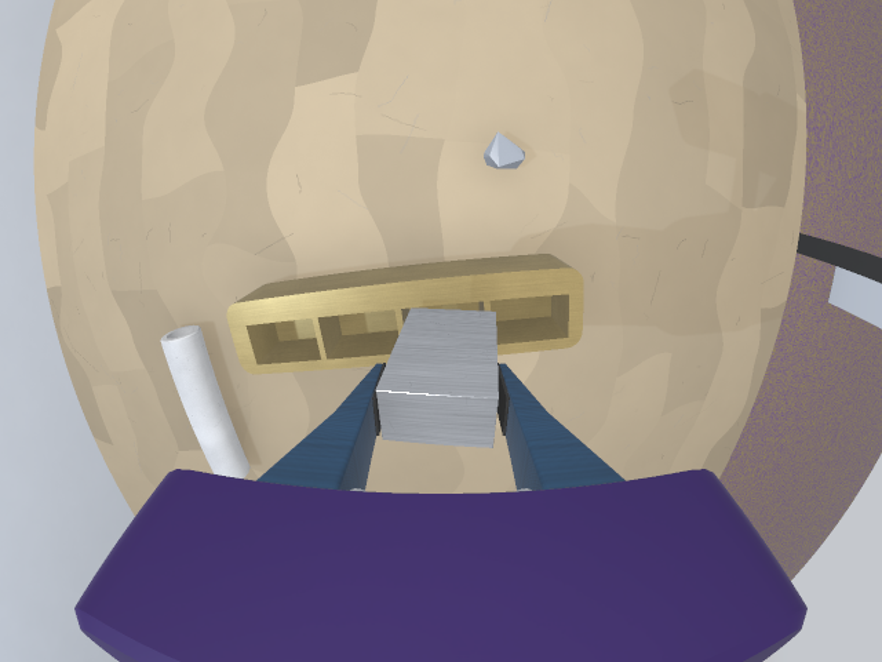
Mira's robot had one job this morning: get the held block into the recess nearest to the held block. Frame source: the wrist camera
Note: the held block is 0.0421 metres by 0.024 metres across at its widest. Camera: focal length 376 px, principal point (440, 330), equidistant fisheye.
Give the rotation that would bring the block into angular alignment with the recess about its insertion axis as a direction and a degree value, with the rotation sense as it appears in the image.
anticlockwise 6 deg

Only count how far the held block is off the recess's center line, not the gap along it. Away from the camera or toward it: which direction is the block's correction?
Away from the camera.

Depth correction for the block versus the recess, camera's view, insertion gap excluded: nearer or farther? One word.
farther

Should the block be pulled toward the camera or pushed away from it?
pushed

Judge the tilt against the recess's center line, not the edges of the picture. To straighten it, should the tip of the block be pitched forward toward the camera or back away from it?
The tip should be pitched back away from the camera.

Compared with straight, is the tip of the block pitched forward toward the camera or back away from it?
The tip is pitched forward toward the camera.

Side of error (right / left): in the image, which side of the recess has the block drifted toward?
Right

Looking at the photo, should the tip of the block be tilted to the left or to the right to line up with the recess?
To the left.

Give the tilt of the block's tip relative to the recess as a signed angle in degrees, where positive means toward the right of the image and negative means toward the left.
+7°

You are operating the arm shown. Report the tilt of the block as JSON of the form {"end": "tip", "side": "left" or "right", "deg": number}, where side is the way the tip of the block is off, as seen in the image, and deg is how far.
{"end": "tip", "side": "right", "deg": 7}
